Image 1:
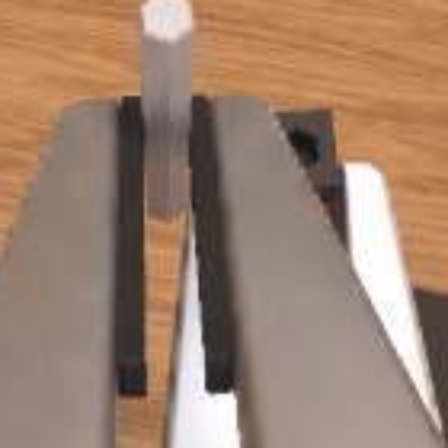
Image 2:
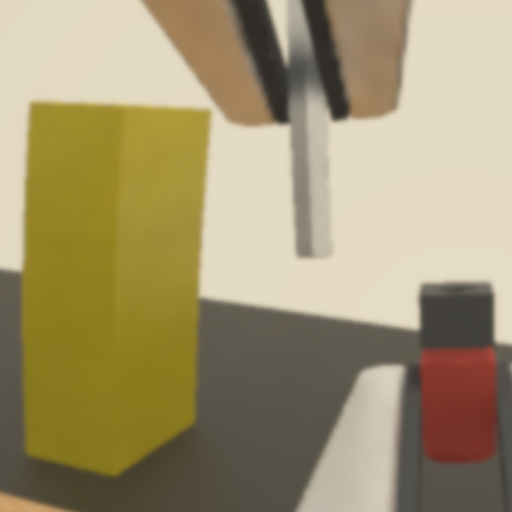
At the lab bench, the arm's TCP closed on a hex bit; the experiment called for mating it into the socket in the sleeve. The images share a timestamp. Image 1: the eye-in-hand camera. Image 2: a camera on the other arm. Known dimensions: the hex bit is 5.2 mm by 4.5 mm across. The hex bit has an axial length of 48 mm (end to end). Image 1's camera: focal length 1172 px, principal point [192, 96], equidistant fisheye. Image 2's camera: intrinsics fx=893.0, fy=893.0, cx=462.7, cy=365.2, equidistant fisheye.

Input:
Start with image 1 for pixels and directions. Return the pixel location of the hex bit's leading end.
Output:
[165, 203]
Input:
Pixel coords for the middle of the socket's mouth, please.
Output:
[298, 148]
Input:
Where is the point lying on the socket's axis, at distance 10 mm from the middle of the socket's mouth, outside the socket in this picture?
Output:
[307, 117]
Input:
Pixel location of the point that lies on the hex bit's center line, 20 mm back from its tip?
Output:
[165, 140]
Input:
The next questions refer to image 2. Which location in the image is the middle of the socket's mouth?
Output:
[456, 287]
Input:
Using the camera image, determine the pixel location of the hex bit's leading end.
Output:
[314, 256]
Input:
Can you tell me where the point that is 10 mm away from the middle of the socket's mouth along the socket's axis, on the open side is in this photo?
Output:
[454, 214]
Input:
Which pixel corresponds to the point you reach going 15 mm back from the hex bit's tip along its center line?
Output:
[309, 138]
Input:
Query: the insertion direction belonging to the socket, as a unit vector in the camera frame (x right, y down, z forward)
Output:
[0.02, 0.97, 0.24]
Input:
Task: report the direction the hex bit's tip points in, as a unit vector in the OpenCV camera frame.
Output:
[0.03, 0.97, 0.24]
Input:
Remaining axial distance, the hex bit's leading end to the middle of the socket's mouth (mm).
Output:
5.8 mm
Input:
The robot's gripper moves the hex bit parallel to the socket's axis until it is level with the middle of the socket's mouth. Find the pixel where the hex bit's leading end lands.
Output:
[316, 302]
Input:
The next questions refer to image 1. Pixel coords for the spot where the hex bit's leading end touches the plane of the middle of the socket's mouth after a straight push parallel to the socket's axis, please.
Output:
[164, 219]
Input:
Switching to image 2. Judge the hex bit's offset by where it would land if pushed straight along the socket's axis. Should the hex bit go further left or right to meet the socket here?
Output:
right
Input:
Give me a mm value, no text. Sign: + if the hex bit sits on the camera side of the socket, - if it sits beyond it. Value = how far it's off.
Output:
7.3
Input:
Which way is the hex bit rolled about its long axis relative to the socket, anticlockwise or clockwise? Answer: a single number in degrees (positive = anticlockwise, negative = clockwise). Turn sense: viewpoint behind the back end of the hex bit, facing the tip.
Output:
+5
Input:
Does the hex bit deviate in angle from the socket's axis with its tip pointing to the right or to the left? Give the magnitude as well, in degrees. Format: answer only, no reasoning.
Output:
0 deg
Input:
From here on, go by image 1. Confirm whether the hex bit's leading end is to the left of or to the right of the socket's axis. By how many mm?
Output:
left, 15.4 mm
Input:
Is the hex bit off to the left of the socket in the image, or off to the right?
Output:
It's off to the left.
